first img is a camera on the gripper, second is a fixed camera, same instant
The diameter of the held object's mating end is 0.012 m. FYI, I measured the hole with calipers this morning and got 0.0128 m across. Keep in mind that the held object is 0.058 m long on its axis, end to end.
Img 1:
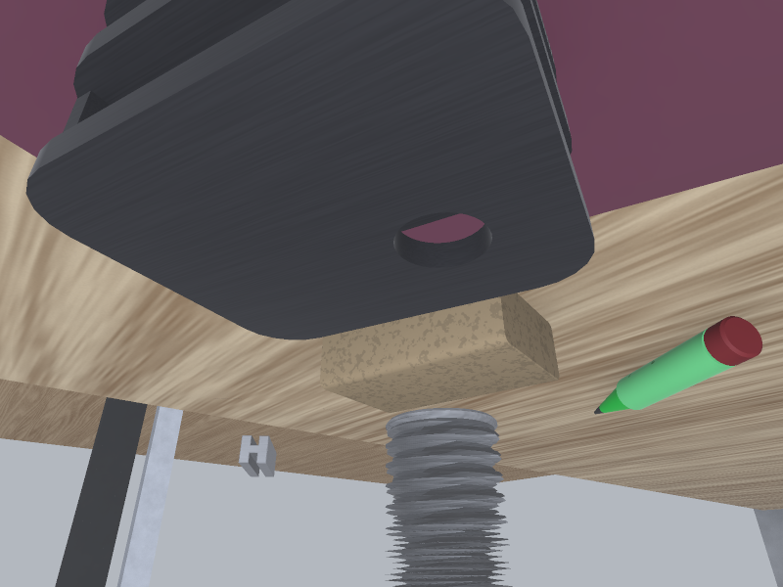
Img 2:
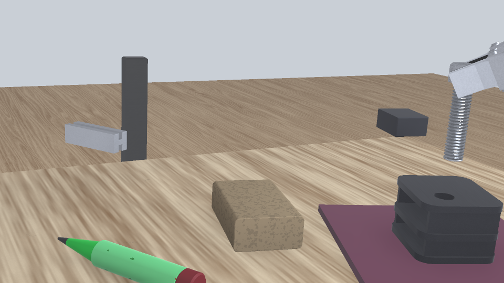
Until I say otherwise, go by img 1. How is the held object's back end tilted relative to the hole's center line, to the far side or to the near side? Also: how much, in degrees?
0 degrees

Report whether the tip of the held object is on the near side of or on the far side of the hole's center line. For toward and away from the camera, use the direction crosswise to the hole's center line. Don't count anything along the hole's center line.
near side

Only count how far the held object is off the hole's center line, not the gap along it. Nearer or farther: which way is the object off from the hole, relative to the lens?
Nearer

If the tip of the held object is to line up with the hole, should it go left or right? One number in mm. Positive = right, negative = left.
1.2

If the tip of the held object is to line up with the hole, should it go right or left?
right
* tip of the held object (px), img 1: (441, 422)
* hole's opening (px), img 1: (442, 242)
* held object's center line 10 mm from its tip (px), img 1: (446, 526)
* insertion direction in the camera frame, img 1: [0.00, -0.88, 0.47]
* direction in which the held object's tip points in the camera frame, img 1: [0.00, -0.88, 0.47]
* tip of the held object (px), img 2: (453, 159)
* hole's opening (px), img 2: (444, 196)
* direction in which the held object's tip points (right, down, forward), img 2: [-0.06, 0.96, 0.26]
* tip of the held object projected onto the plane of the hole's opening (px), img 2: (447, 196)
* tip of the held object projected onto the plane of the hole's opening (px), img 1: (432, 234)
